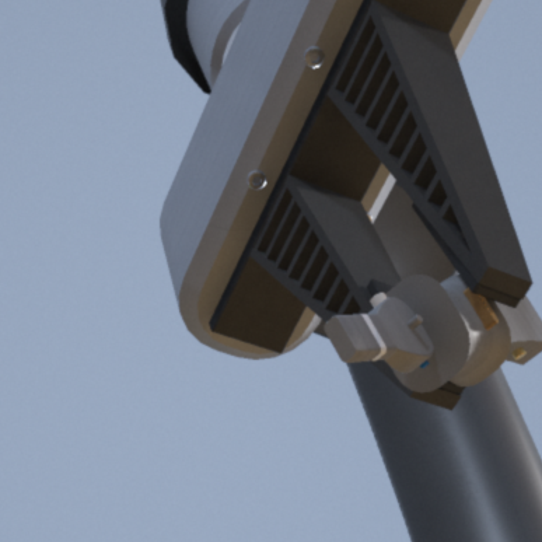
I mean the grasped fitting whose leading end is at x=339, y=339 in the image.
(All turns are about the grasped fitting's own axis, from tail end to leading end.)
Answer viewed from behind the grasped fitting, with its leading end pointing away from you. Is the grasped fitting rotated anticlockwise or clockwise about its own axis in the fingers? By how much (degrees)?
anticlockwise, 21°
